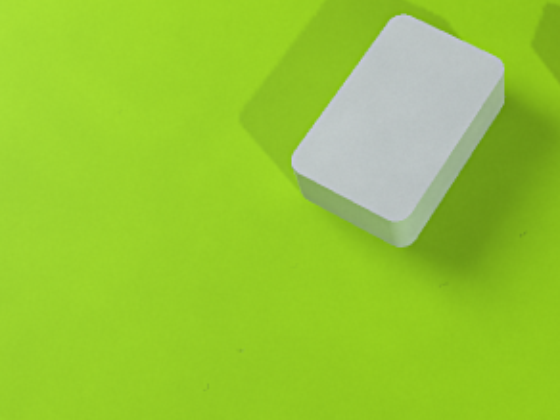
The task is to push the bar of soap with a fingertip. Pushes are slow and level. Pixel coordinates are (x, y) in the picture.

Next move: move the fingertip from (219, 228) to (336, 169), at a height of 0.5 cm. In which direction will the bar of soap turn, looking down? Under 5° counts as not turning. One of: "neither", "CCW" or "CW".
neither

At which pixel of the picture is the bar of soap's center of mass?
(402, 128)

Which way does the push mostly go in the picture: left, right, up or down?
right
